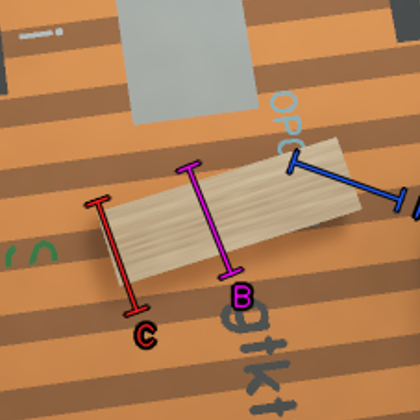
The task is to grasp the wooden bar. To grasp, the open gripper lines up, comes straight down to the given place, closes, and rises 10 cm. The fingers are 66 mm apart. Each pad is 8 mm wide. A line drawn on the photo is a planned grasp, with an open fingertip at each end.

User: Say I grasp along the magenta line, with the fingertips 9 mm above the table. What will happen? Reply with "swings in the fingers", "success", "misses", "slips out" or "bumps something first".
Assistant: success
